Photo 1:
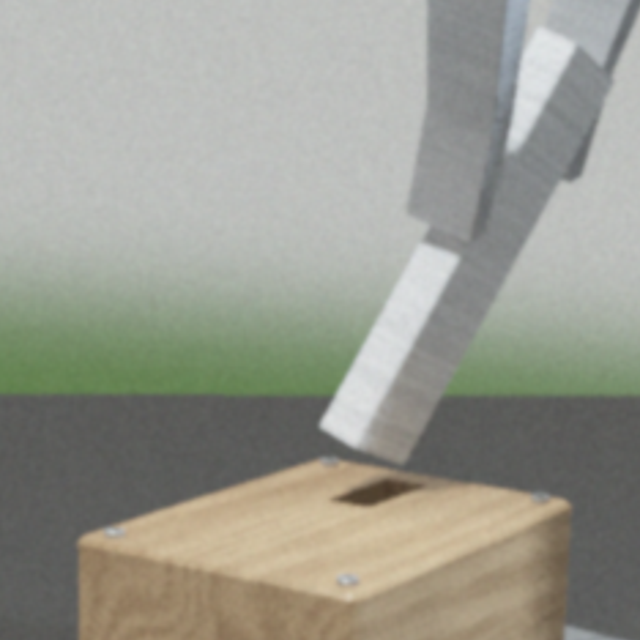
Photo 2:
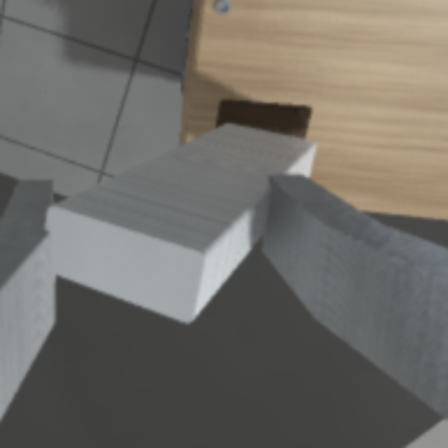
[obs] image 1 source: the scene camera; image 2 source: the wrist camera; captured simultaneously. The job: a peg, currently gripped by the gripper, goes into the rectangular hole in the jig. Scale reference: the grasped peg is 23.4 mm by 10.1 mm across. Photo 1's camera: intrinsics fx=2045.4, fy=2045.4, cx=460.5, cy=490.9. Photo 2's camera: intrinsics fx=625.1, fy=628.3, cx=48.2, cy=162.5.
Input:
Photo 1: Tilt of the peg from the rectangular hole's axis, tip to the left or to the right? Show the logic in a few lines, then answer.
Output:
Tip at (362, 445)
50 mm back along its center line: (479, 233)
If it were straight, that would be at (369, 204)
The difference has a component of 111.7 px to the right
At about 4.91 px/mm, that's 111.7 / 4.91 = 22.7 mm
Its back end leans asin(22.7 / 50) = 27° that way, so its tip points to the left
Answer: left
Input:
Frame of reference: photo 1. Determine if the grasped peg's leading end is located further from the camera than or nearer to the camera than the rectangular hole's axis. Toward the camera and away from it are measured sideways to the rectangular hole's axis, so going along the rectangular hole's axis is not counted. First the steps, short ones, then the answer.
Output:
Photo 1: tip at (362, 445), rectangular hole at (378, 492)
Photo 2: tip at (265, 150), rectangular hole at (262, 119)
Let g be the gap along the axis, d the offset away from photo 1's camera, and s the offset to the right in photo 1
s ≈ -3.5 mm
In photo 1 it looks 9.6 mm out along the axis: 0.97 g + 0.24 d = 9.6
In photo 2 it looks -0.5 mm across the axis (right is positive): -0.97 d - 0.25 s = -0.5
Solving: g = 9.5 mm, d = 1.4 mm
Answer: further
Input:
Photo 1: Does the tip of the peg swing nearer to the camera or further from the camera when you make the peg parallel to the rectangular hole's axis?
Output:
further
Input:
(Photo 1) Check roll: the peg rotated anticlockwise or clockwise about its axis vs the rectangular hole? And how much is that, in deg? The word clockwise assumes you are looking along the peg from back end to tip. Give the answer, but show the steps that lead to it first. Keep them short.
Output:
Across its tip, its midline runs from (344, 434) to (381, 457)
Matched to the rectangular hole, that would run from (344, 434) to (381, 457)
So it's rolled about 0°
Answer: 0°
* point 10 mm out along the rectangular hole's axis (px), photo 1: (379, 446)
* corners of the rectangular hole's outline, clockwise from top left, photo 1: (325, 500), (386, 478), (428, 485), (369, 508)
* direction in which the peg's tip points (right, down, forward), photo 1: [-0.48, 0.87, 0.08]
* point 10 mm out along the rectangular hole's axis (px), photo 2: (265, 139)
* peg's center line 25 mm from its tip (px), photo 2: (240, 169)
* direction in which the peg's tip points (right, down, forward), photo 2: [0.51, -0.18, 0.84]
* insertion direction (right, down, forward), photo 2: [0.20, -0.55, 0.81]
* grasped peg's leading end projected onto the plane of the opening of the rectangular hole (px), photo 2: (262, 131)
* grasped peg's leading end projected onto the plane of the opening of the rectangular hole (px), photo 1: (361, 490)
